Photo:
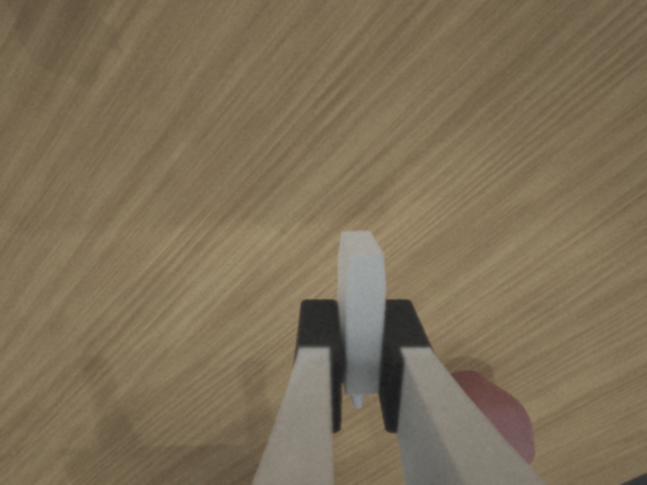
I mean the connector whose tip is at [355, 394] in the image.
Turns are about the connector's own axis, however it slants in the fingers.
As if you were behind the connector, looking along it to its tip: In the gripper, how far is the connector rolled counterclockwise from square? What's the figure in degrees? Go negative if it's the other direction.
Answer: +4
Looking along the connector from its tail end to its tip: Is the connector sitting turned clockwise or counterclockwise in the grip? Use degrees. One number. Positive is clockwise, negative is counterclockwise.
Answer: -4
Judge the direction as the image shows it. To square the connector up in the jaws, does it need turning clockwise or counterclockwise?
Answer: clockwise
